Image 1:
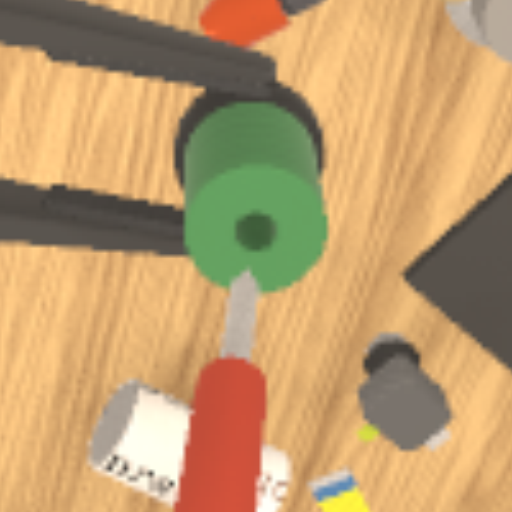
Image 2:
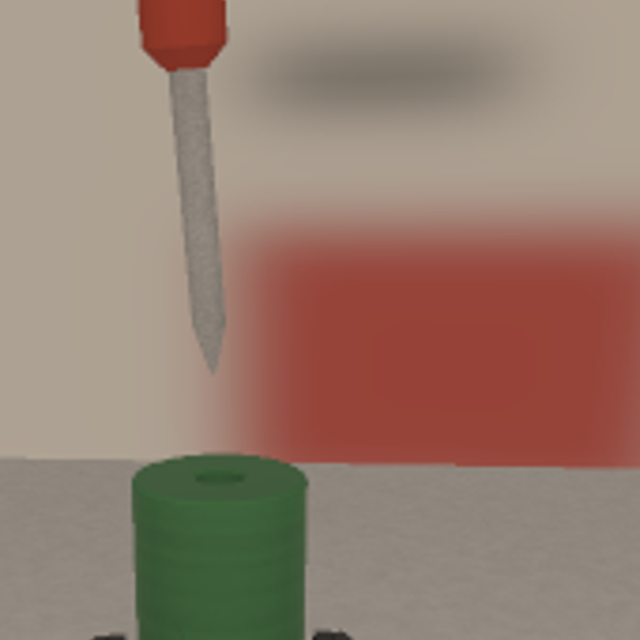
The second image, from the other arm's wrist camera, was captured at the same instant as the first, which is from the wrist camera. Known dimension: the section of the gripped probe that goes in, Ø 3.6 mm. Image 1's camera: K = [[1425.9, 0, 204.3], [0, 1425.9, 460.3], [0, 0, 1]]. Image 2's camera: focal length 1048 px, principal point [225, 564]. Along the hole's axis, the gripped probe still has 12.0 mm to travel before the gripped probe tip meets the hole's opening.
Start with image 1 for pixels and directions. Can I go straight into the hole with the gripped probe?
Not yet. Tilt the gripped probe's rear end 5° right and 6° away from the camera, pivoting on its leading end. Shift the gripped probe 2 mm right and 1 mm away from the camera. Then slide it straight in.

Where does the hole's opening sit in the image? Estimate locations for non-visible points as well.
[255, 233]

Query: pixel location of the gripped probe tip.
[246, 271]

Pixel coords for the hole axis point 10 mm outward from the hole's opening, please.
[259, 269]

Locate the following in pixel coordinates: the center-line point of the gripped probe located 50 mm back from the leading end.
[220, 475]

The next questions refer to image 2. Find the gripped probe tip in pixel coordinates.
[213, 373]

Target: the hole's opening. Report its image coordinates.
[219, 475]

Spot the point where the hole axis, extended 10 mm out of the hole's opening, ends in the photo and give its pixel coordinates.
[218, 388]

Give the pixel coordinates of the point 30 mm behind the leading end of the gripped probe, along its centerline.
[186, 66]

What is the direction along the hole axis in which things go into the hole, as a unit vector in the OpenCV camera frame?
[0.00, 0.93, 0.36]

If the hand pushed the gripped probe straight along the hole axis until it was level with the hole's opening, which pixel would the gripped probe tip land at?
[214, 480]

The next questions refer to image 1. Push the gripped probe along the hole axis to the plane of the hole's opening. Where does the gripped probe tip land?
[243, 228]

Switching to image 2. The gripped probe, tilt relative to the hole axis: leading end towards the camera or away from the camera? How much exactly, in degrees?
Away, 6°
